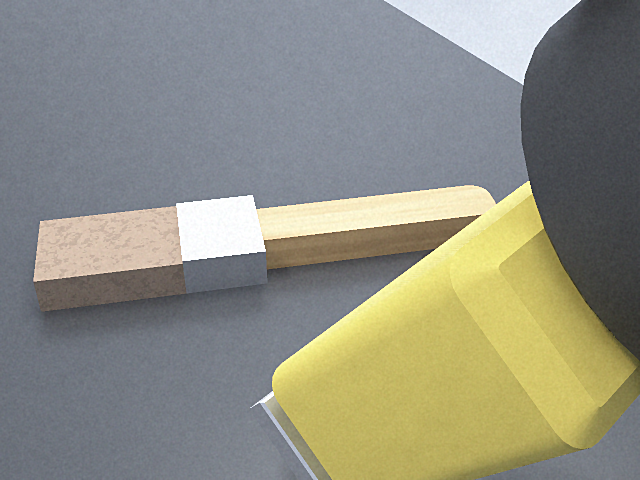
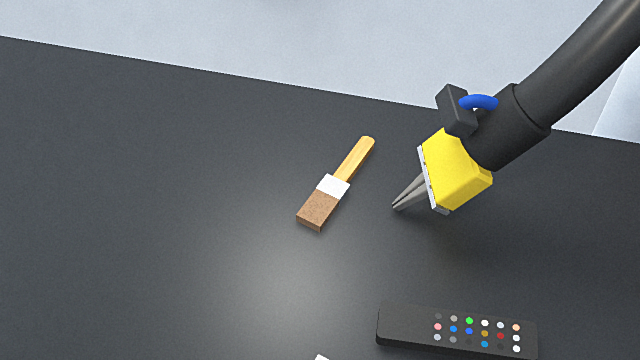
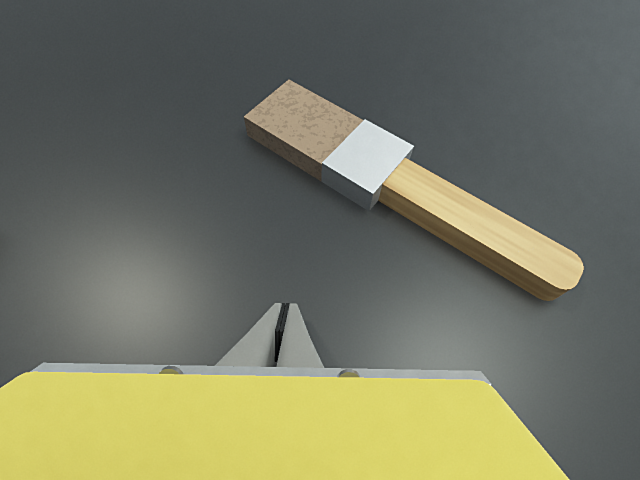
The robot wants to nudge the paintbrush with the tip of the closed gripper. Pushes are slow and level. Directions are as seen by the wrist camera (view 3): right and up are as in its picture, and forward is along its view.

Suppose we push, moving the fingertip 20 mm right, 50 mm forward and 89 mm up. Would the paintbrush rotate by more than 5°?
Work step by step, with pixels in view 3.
The push goes from (285, 315) to (335, 112).
In view 3, it goes mostly up.
The center of mass is at (385, 175).
The push's line passes left of the center of mass.
Pushing up, left of the center of mass, turns it clockwise.
Answer: Yes.

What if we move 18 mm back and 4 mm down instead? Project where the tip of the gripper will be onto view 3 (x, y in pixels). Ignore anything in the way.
(280, 340)
